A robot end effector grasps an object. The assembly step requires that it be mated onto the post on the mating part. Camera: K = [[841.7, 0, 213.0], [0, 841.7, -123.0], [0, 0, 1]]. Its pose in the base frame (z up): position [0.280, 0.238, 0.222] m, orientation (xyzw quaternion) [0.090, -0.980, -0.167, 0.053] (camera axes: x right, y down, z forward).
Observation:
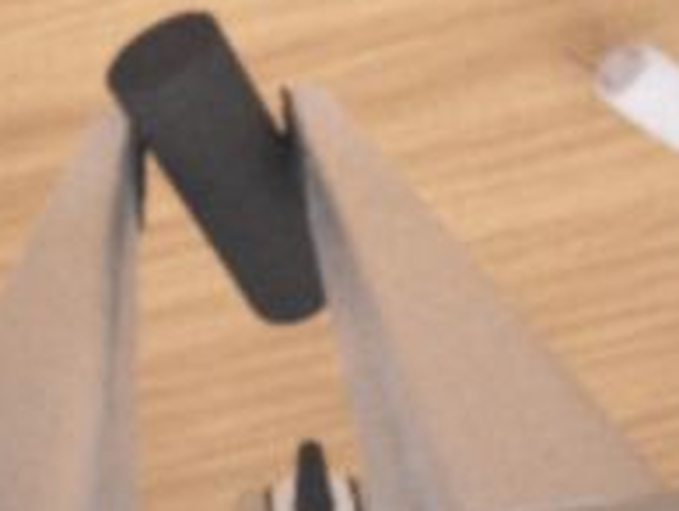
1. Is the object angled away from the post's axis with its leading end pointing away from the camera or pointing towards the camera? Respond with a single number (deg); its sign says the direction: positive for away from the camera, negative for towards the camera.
+2
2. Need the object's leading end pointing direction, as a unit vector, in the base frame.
[-0.62, 0.78, 0.03]
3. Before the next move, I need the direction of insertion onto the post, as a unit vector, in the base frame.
[-0.28, 0.96, 0.02]
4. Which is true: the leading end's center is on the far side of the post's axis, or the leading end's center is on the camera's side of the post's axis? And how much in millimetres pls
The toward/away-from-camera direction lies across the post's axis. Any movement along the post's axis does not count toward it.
far side, 5.4 mm
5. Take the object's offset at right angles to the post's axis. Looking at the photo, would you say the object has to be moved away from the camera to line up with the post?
No
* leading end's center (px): [298, 275]
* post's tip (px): [310, 451]
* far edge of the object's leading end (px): [295, 232]
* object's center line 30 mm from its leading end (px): [195, 107]
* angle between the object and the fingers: 90°
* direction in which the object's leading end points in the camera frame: [0.45, 0.84, 0.31]
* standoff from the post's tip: 25.5 mm
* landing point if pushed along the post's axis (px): [308, 415]
